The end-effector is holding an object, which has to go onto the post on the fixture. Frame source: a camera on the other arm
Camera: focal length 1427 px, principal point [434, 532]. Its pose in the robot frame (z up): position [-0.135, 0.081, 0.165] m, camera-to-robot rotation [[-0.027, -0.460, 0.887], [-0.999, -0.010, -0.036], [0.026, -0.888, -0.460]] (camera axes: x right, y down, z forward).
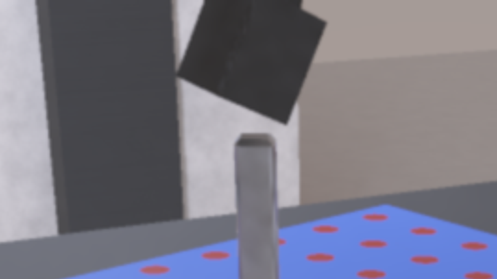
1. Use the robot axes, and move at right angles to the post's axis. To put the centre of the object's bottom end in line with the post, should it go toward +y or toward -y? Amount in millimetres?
-y, 4 mm

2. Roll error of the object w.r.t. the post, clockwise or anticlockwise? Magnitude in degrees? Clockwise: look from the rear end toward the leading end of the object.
anticlockwise, 34.2°

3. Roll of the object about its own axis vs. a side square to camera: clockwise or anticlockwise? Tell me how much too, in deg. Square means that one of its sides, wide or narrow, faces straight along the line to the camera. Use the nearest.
anticlockwise, 31.7°

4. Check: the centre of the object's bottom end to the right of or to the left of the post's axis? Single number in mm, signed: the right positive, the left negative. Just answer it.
-4

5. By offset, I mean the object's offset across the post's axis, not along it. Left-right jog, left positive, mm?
-4 mm

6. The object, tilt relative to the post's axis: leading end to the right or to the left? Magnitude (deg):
left, 23.3°

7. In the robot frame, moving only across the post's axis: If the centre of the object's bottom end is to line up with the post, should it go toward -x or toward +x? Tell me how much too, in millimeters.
0 mm

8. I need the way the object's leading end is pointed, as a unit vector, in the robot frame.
[-0.19, 0.38, -0.91]

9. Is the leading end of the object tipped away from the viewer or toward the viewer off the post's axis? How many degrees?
toward, 9.5°

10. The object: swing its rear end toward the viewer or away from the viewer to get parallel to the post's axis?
toward

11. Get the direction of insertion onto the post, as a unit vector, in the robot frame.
[0.00, 0.00, -1.00]

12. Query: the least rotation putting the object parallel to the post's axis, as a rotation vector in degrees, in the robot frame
[-22, -11, 0]

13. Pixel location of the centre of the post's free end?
[254, 135]

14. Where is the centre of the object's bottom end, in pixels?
[231, 101]

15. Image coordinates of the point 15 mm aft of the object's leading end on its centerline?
[259, 26]

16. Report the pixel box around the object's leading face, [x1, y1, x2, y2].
[173, 75, 289, 127]

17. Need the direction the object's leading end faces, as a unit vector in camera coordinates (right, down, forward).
[-0.40, 0.89, 0.24]

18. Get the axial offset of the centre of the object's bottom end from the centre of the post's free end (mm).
7 mm

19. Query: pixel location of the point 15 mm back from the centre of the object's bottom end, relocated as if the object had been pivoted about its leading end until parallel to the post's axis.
[228, 20]

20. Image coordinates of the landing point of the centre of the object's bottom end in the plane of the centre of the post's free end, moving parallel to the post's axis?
[232, 135]
